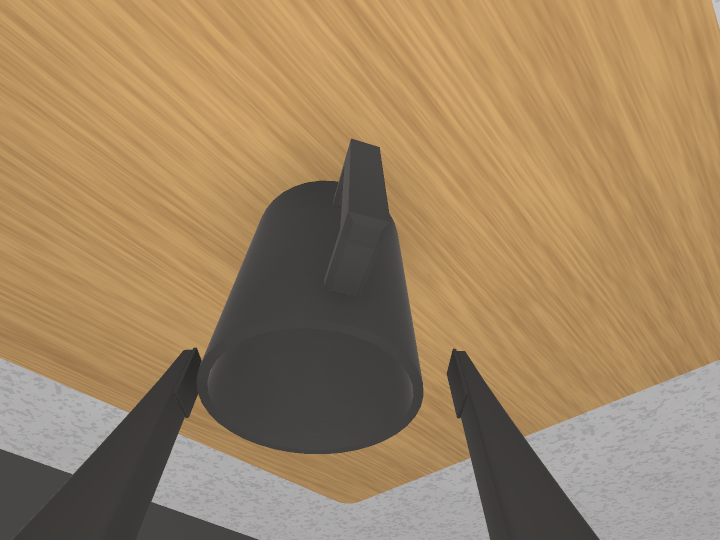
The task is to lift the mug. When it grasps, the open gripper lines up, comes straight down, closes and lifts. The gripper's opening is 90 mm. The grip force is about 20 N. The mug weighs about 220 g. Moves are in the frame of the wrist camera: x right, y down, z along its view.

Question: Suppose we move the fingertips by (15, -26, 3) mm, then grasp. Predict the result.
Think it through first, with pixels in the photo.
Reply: Open fingertips: (247, 288) and (488, 290)
Their height above the table: 63 mm
Way in: a finger hits the mug at (220, 357).
Answer: A finger hits the mug on the way in.

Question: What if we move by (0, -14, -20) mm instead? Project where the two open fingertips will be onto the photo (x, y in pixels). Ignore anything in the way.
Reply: (173, 331) and (465, 333)

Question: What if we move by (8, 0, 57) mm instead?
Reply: (264, 333) and (438, 334)
